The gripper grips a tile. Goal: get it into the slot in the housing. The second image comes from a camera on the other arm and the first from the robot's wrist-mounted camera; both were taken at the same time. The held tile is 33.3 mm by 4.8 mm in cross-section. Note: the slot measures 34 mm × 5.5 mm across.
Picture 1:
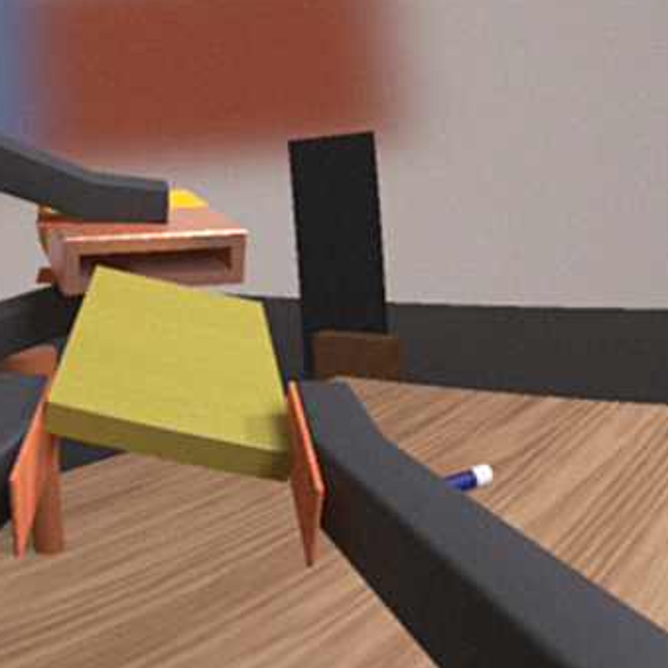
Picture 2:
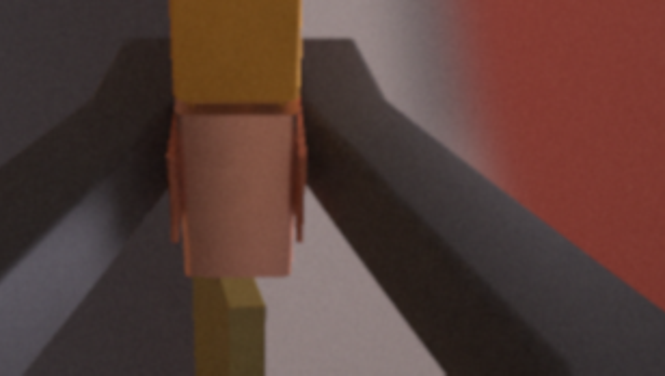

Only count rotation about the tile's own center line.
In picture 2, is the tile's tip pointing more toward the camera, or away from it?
Toward
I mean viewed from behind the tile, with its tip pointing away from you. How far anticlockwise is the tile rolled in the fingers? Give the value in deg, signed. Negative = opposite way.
-12
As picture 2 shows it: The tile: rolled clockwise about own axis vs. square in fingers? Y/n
No
